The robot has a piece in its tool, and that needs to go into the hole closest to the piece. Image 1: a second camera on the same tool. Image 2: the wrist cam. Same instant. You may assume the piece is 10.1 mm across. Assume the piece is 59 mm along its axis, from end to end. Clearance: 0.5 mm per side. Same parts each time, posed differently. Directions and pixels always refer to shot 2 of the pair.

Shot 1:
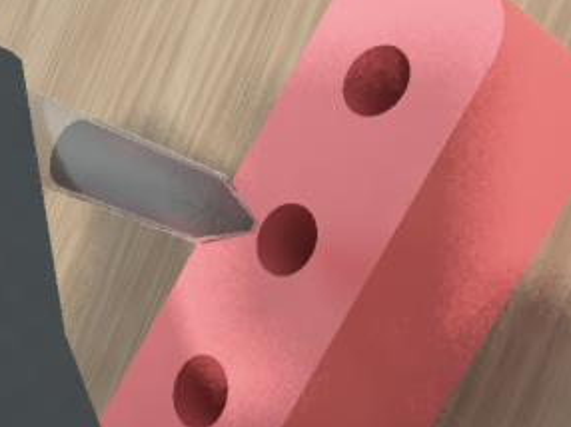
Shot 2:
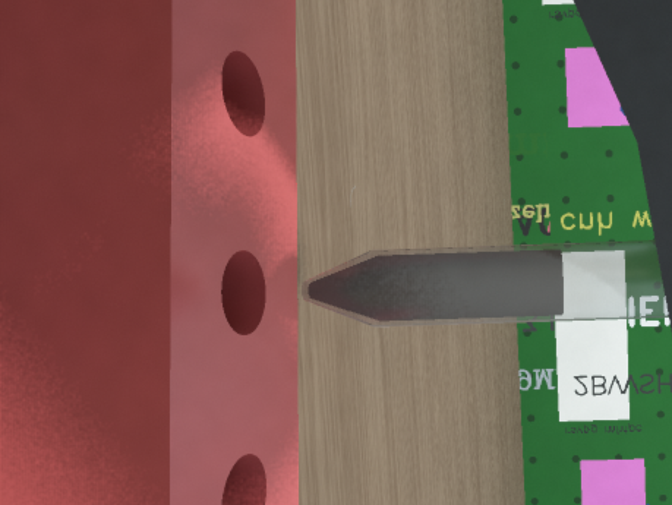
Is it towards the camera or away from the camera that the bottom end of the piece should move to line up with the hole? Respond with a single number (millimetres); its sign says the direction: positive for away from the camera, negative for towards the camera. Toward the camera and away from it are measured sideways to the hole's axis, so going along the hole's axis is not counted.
0
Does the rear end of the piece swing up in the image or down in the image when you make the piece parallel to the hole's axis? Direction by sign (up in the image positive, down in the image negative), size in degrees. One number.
0
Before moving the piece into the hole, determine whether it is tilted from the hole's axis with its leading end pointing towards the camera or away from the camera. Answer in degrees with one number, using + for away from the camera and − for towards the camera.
0
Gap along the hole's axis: 8 mm

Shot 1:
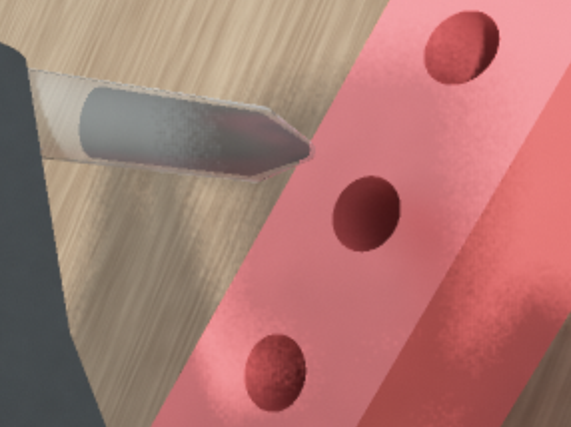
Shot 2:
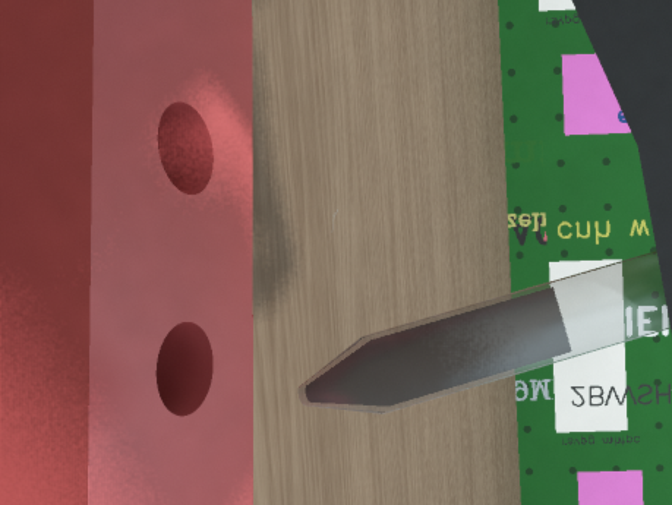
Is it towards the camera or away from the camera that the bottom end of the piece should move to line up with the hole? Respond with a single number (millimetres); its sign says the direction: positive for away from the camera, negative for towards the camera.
-4
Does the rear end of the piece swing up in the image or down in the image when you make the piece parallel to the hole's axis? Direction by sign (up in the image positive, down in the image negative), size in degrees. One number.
-15
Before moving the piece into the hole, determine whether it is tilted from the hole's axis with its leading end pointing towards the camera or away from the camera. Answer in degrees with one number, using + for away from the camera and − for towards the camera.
-3
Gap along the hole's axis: 12 mm

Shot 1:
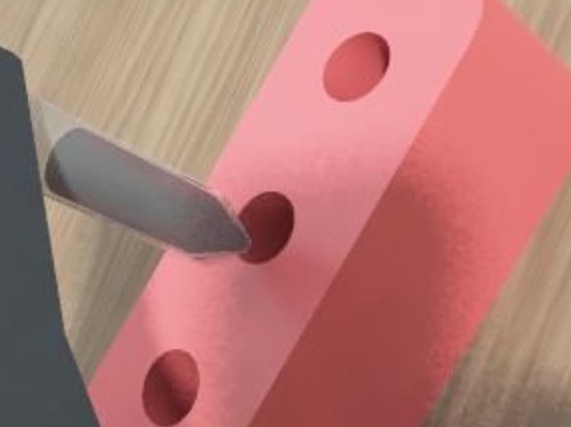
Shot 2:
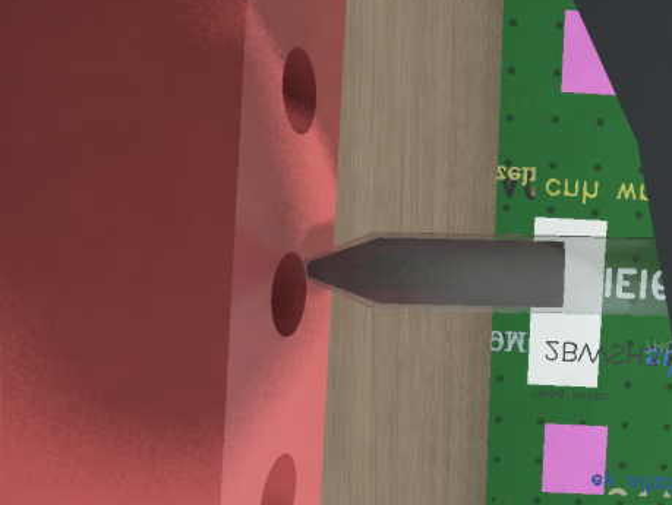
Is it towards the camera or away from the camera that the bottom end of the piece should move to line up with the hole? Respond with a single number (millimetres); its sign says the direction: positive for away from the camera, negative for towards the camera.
1
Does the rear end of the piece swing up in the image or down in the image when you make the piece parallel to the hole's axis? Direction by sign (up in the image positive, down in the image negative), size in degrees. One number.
-2
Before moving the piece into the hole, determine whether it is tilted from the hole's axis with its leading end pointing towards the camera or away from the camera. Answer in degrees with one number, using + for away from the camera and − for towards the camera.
2
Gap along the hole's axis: 2 mm

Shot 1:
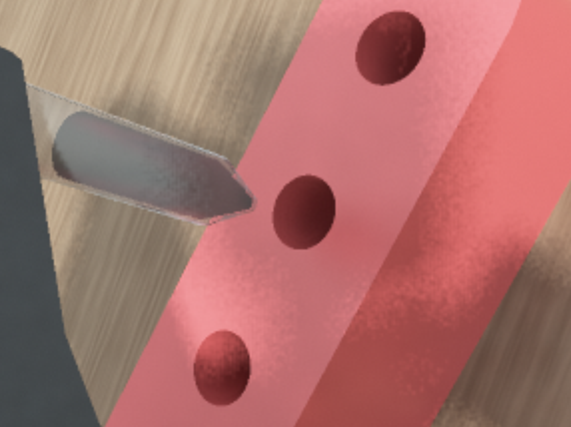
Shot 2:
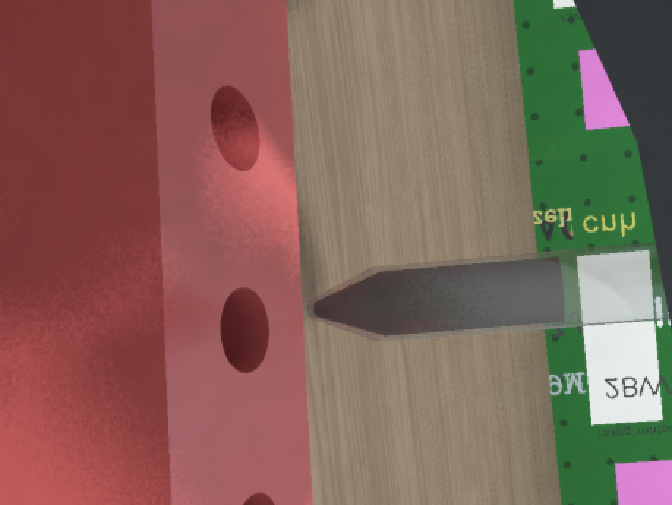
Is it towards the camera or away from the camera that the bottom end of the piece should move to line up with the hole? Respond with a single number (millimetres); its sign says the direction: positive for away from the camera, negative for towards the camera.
-3
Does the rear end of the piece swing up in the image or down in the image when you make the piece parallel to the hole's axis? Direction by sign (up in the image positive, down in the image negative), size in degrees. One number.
0
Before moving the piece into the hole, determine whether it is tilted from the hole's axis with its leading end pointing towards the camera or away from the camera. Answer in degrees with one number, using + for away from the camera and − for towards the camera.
0
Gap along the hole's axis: 7 mm
